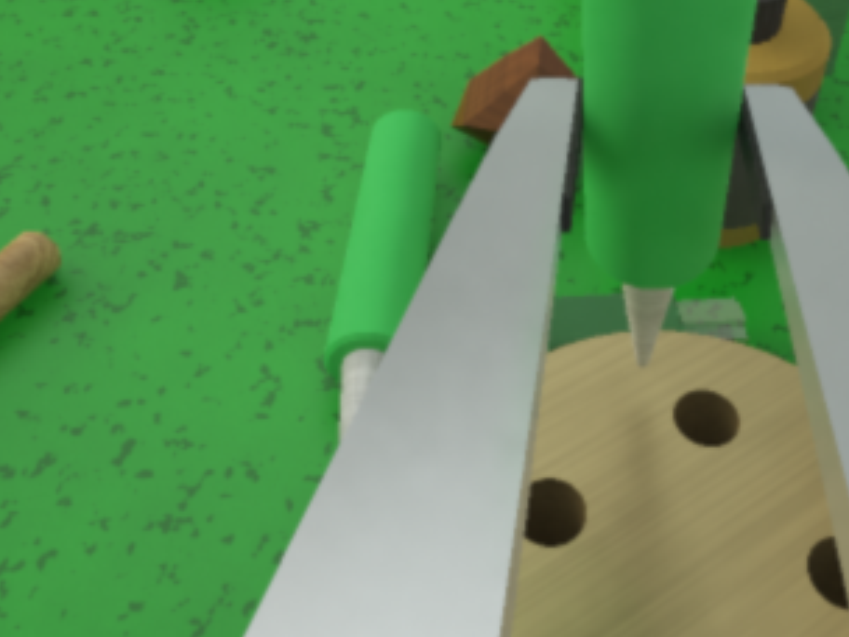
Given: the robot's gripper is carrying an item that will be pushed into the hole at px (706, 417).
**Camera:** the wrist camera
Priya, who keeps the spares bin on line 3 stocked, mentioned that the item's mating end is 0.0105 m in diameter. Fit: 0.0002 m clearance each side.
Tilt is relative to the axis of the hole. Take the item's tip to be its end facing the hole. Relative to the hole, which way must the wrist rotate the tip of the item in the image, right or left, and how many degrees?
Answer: Left, 2 degrees
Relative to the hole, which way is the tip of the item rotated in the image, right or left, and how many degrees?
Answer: Right, 2 degrees
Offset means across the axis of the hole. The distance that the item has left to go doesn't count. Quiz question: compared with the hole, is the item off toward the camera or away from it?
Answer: Away from it
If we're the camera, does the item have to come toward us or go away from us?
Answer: toward us
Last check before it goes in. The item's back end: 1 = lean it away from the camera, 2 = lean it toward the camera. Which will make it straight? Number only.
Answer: 1
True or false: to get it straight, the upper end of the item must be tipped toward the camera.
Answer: False
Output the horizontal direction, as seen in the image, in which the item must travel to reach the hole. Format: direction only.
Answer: right
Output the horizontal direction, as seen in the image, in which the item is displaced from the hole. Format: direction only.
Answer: left
